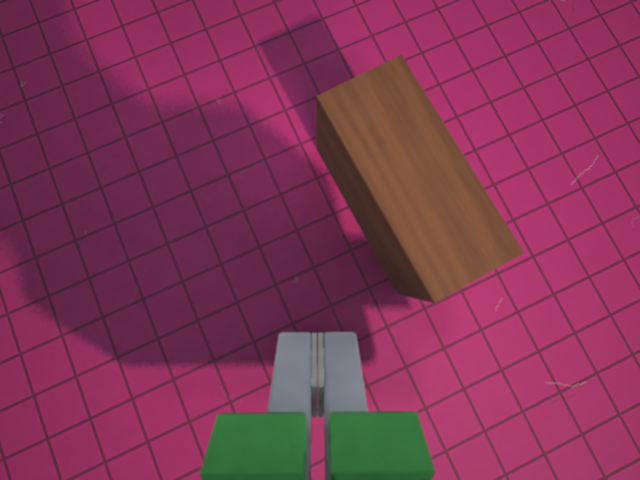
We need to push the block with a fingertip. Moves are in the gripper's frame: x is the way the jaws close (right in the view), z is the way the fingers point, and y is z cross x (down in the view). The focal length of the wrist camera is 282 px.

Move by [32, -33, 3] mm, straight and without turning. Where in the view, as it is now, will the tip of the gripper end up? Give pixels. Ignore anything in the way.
[419, 268]

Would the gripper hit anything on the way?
Yes.

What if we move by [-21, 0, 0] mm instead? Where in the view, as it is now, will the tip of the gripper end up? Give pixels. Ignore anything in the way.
[261, 348]
